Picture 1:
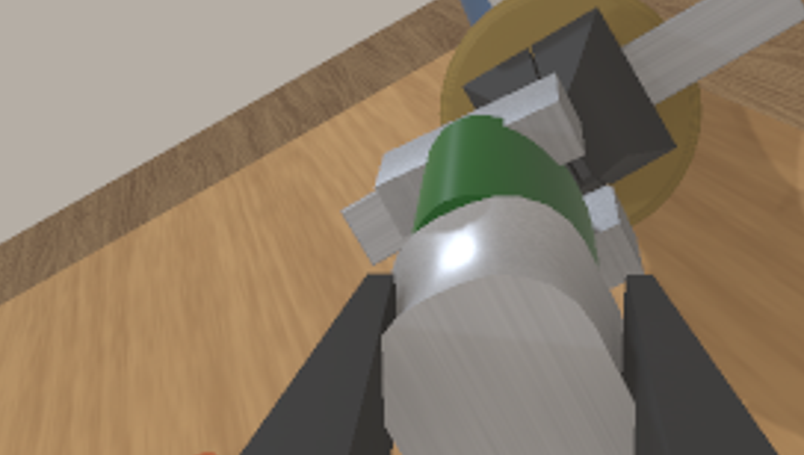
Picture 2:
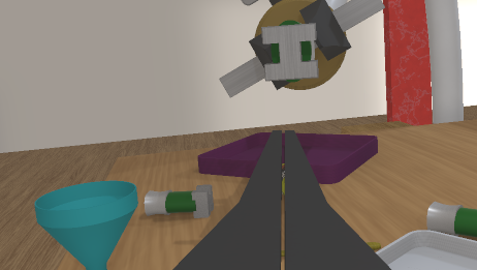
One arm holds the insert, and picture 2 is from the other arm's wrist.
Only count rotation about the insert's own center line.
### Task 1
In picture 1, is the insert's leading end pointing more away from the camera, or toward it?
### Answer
away

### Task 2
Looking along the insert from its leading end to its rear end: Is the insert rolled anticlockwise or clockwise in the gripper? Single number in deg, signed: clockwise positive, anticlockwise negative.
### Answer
+26
